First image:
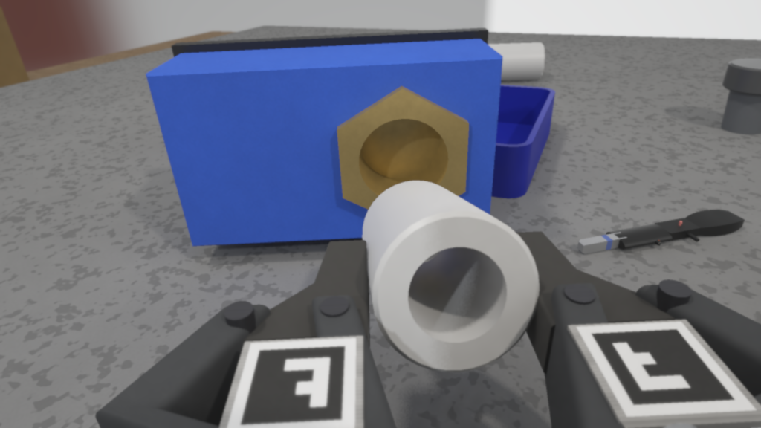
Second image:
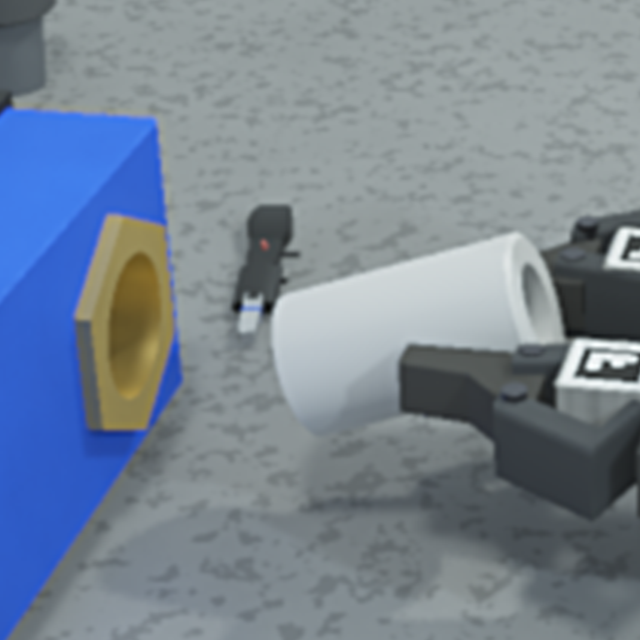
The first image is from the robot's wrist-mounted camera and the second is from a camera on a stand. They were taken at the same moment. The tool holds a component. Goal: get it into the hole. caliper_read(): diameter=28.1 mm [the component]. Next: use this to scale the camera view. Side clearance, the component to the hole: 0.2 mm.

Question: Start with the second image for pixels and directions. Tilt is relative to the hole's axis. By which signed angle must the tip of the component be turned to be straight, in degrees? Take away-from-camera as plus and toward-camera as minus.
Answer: -7°
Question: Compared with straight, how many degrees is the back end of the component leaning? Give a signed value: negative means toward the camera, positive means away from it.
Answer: -7°
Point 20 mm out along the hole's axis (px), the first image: (408, 190)
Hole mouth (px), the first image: (403, 162)
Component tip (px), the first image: (415, 233)
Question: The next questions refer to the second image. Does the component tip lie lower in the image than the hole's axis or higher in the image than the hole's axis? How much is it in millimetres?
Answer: 5.0 mm lower
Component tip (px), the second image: (305, 365)
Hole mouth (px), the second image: (135, 325)
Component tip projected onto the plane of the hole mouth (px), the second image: (139, 351)
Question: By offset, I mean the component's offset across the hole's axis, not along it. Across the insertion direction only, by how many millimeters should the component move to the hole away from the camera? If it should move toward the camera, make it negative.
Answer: -3.5 mm
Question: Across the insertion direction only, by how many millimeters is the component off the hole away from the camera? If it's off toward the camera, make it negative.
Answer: +3.5 mm
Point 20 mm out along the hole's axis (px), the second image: (233, 333)
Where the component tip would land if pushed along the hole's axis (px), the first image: (405, 179)
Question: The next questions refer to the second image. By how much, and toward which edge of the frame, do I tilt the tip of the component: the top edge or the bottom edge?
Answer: 18° toward the top edge
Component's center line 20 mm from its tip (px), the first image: (428, 252)
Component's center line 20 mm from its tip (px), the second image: (400, 340)
